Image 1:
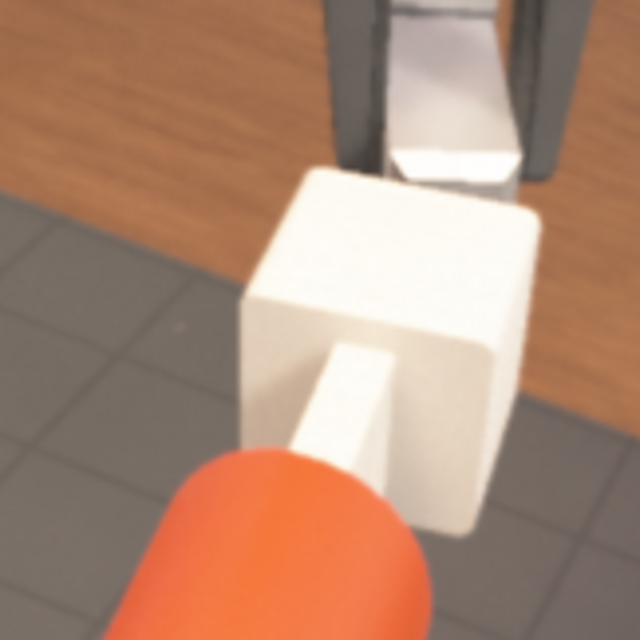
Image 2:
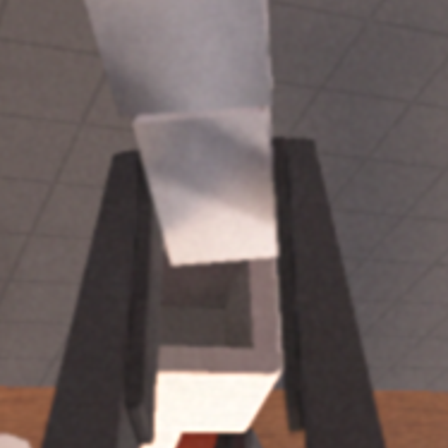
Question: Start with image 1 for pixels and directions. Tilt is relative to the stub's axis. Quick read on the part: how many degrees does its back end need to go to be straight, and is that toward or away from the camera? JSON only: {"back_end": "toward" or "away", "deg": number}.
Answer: {"back_end": "away", "deg": 2}
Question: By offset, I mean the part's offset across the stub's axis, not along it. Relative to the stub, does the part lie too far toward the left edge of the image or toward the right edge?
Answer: It lies too far toward the left edge.
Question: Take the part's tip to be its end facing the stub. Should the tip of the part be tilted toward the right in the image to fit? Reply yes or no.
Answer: no
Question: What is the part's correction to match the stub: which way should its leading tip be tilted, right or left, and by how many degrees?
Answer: Left, 17 degrees
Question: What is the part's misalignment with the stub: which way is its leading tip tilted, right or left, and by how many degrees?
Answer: Right, 17 degrees
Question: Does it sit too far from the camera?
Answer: No.
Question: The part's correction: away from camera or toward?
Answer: Away from the camera.
